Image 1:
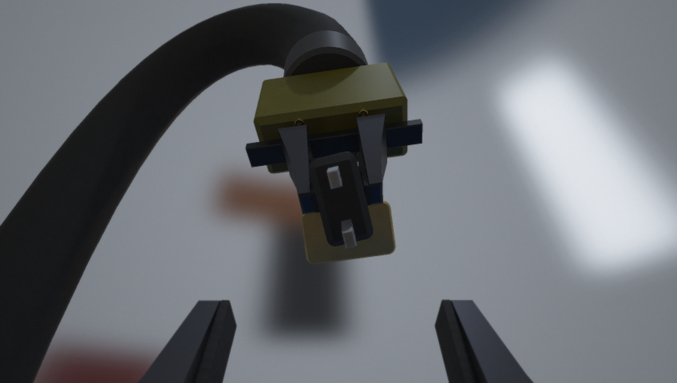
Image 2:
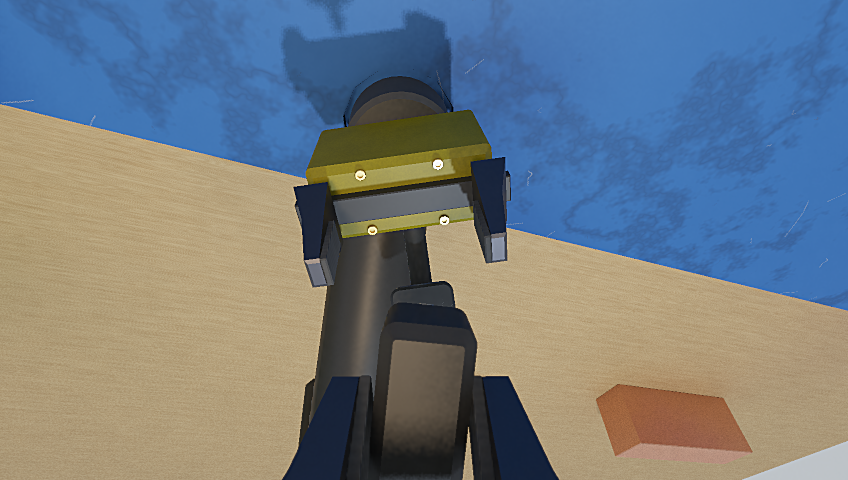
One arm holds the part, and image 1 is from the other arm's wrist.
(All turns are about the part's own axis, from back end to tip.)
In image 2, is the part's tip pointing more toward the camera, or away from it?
Away
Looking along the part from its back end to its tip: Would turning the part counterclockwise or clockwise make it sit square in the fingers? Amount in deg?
Counterclockwise, 6°
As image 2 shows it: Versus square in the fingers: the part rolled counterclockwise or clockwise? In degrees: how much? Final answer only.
Clockwise, 6°
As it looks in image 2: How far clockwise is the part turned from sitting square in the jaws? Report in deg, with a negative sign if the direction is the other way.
+6
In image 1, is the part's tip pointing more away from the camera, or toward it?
Toward
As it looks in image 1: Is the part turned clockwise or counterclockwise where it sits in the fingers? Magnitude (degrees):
Counterclockwise, 6°
